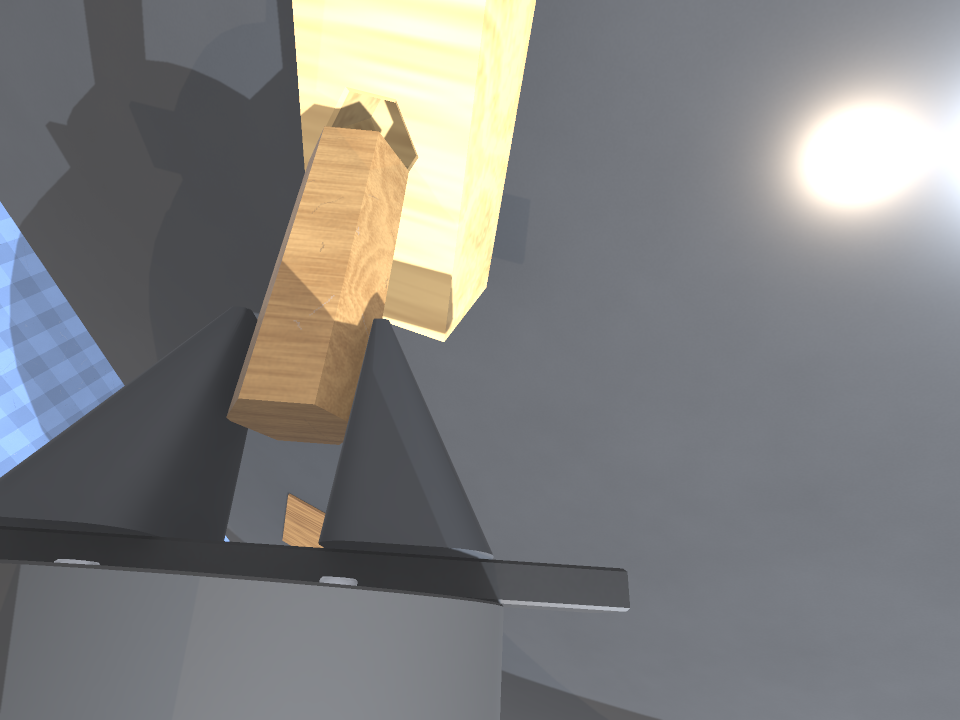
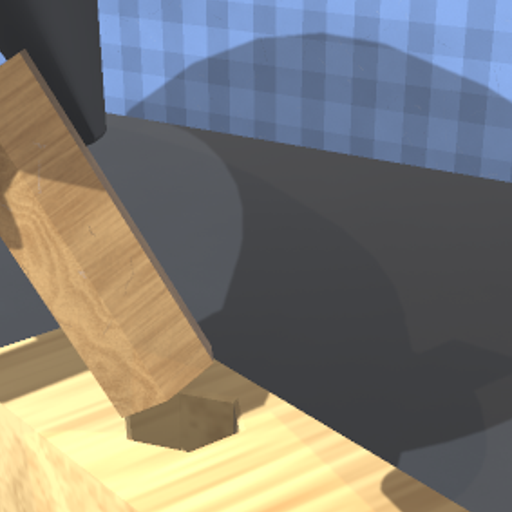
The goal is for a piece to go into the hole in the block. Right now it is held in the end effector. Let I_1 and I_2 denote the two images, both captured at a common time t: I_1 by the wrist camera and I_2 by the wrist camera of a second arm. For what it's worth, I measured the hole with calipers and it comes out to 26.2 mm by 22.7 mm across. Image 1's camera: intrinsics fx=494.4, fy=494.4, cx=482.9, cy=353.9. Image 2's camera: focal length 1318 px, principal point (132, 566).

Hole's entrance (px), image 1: (370, 144)
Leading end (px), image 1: (358, 166)
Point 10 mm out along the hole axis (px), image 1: (349, 152)
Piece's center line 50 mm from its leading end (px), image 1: (316, 333)
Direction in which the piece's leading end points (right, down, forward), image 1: [0.06, -0.88, 0.48]
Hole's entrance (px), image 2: (183, 418)
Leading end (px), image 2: (167, 381)
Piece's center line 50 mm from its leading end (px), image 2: (33, 174)
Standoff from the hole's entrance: 0.0076 m
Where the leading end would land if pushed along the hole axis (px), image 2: (168, 413)
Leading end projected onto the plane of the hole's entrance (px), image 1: (374, 159)
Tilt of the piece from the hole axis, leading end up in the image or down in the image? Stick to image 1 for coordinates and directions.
Up
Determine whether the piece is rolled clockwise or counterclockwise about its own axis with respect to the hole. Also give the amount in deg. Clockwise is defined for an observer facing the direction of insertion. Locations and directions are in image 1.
0°
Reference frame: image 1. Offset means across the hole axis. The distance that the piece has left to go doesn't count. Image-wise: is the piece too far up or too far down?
Too far down
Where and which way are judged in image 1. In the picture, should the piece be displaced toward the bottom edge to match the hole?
No
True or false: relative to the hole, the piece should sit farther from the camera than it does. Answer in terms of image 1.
False
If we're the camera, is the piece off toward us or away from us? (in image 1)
away from us
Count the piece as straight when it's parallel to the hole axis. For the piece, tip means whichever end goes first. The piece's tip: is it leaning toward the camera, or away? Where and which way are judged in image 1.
away
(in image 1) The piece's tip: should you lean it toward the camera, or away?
toward
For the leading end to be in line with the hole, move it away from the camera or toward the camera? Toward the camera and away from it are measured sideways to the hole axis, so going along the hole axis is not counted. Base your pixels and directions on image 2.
Toward
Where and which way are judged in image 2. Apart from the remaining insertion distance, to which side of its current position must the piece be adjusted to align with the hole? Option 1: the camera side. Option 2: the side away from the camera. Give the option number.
1
